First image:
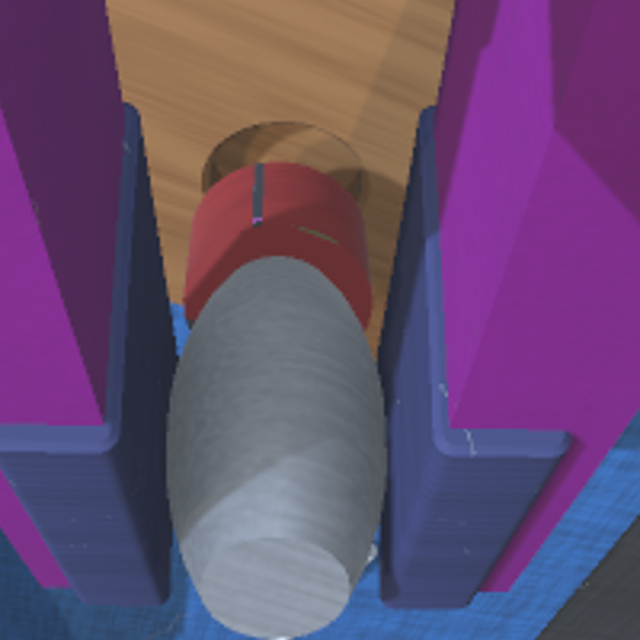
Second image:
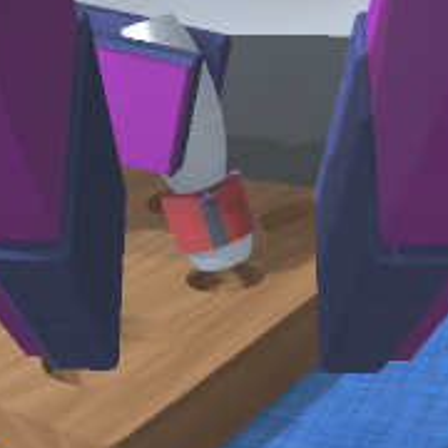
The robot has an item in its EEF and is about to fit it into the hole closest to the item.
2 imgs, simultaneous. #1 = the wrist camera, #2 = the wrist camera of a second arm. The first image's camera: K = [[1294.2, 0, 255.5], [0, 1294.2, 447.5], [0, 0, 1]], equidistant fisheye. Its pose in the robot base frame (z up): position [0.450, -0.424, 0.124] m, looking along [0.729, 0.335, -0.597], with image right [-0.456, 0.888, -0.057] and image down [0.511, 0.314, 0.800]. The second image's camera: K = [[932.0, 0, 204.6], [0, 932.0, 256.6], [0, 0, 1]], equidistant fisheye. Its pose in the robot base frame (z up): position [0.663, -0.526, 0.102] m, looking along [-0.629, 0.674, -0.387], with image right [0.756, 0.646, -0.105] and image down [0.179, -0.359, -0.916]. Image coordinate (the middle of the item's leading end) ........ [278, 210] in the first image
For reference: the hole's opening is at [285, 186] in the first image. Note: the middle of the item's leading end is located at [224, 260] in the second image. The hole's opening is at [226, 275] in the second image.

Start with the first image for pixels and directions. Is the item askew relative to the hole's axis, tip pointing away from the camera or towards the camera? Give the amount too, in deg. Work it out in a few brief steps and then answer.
Tip at [278, 210]
50 mm back along its center line: [275, 539]
If it were straight, that would be at [250, 618]
The difference has a component of 67.8 px towards the camera
At about 6.31 px/mm, that's 67.8 / 6.31 = 10.7 mm
Its tail end leans asin(10.7 / 50) = 12° that way, so its tip points away from the camera
Answer: away, 12°
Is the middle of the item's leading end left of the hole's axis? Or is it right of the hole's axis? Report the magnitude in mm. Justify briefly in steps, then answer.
Tip at [278, 210], hole at [285, 186]
Gap along the axis ≈ 3.9 mm
Pushed straight in, it lands at [280, 186]
Its miss has a component of 5.1 px left
Scale that way ≈ 9.07 px/mm
Offset = 5.1 / 9.07 = 0.6 mm
Answer: left, 0.6 mm
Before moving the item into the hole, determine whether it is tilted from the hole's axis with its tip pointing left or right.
left
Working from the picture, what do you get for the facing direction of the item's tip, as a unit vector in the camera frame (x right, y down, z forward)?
[0.02, -0.66, 0.76]
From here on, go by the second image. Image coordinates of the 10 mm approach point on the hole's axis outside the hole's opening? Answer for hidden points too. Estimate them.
[222, 233]
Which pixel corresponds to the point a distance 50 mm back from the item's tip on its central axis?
[154, 44]
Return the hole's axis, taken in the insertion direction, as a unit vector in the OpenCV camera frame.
[0.11, 0.92, 0.39]
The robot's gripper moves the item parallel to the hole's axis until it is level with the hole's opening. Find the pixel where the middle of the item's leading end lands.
[226, 276]
